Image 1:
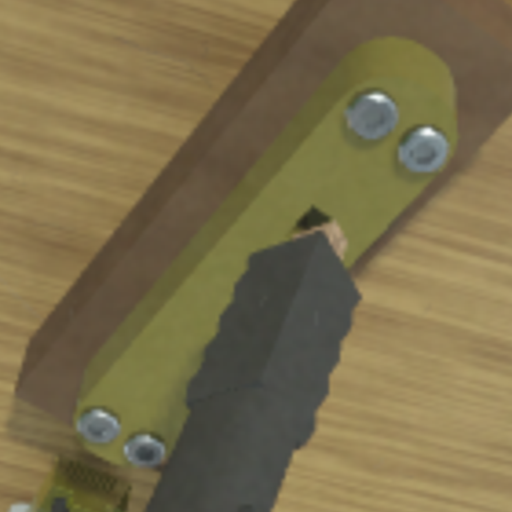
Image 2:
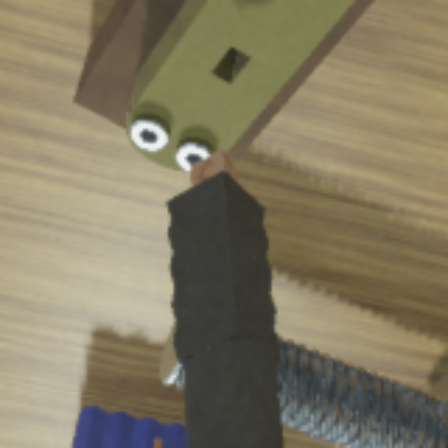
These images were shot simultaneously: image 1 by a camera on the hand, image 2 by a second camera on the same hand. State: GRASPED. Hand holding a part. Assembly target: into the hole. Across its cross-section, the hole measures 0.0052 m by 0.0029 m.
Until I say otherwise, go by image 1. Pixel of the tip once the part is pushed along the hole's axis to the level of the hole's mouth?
(324, 181)

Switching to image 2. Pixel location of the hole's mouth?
(230, 65)

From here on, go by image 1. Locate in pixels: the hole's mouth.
(308, 227)

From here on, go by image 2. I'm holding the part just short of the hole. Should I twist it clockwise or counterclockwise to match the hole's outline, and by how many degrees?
Counterclockwise, 25 degrees.

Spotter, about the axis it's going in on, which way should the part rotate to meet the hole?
Counterclockwise

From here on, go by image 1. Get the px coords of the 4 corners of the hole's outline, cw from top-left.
(312, 205), (333, 218), (304, 249), (284, 236)

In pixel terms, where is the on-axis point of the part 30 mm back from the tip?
(244, 425)

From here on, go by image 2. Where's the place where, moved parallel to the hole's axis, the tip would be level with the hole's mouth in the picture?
(223, 103)

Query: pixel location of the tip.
(212, 162)

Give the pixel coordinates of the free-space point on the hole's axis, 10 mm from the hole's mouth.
(220, 122)

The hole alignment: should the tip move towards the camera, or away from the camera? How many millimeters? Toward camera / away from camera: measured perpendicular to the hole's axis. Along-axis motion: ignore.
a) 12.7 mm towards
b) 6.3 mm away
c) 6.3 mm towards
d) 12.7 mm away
c

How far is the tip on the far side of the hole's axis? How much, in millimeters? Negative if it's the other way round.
6.3

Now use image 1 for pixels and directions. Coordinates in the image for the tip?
(321, 237)

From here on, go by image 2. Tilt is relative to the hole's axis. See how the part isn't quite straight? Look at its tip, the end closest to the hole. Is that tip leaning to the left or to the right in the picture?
Left

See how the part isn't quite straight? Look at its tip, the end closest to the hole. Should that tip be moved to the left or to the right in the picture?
Right

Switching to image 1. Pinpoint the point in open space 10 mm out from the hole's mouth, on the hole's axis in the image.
(304, 282)

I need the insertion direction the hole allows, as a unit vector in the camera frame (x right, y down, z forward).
[0.07, -0.68, 0.73]
